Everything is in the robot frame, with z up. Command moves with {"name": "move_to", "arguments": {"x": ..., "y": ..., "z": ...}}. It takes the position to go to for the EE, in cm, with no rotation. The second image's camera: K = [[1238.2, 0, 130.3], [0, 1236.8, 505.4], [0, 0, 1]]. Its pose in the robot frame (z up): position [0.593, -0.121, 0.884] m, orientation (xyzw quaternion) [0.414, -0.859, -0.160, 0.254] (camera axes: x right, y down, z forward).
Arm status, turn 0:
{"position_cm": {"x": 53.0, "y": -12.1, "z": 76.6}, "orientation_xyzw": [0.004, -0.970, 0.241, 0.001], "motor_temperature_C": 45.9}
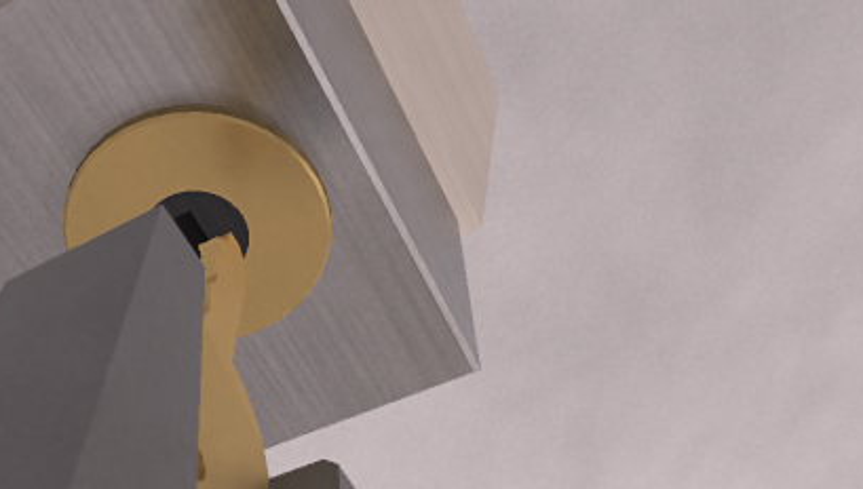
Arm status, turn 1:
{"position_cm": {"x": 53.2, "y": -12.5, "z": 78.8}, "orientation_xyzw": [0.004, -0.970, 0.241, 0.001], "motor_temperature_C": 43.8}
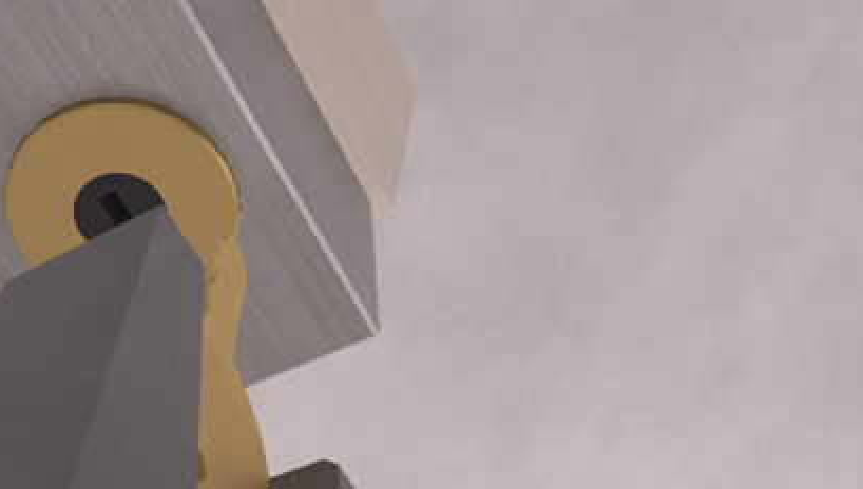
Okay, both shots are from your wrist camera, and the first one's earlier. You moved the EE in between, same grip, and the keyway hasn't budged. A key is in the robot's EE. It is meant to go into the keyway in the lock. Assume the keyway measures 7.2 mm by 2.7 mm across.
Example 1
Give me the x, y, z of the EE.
{"x": 53.2, "y": -12.5, "z": 78.8}

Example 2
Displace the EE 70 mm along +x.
{"name": "move_to", "arguments": {"x": 60.2, "y": -12.5, "z": 78.8}}

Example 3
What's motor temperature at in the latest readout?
43.8 C
